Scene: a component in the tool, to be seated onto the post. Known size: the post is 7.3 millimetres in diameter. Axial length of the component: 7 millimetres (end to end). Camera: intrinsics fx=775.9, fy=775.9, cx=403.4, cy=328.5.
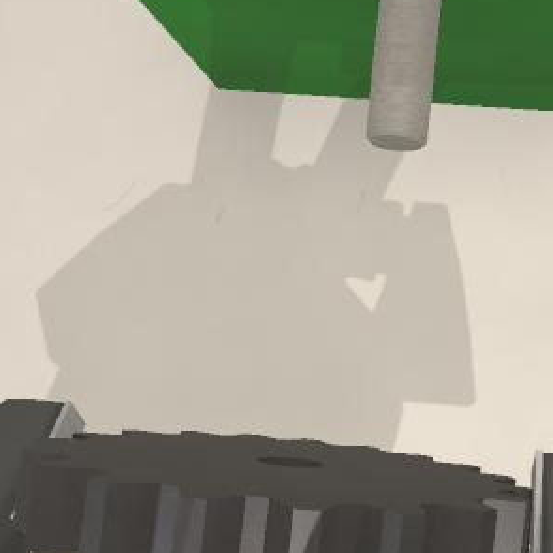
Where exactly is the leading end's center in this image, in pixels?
[290, 461]
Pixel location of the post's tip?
[395, 143]
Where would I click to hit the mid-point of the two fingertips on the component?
[299, 435]
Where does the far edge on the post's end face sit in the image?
[394, 150]
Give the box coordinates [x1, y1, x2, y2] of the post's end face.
[369, 135, 422, 151]
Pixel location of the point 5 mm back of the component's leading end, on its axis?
[285, 507]
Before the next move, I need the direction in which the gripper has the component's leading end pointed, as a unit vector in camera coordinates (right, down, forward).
[0.11, -0.99, 0.05]
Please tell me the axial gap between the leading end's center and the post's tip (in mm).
37.8
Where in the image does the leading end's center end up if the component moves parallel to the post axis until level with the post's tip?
[326, 123]
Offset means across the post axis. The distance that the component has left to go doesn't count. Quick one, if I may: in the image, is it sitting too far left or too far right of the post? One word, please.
left
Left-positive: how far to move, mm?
-8.2 mm
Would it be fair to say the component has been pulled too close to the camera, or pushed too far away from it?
pulled
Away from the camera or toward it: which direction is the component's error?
Toward the camera.
